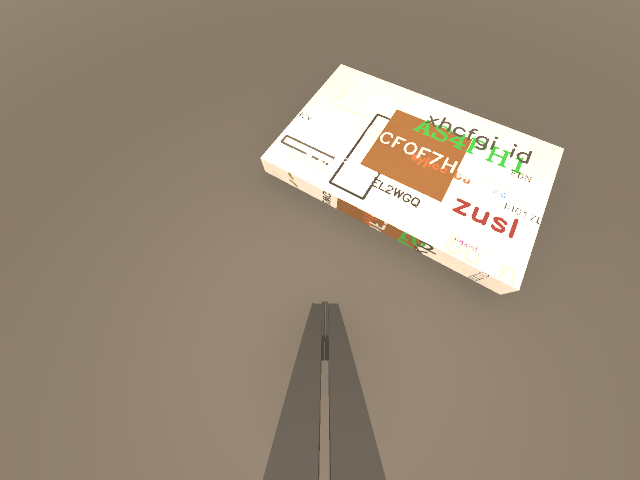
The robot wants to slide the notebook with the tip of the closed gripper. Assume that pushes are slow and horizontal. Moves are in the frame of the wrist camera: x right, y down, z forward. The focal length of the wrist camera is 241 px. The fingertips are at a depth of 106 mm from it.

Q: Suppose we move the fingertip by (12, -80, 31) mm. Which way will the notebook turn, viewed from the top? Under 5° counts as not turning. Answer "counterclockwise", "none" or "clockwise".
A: clockwise
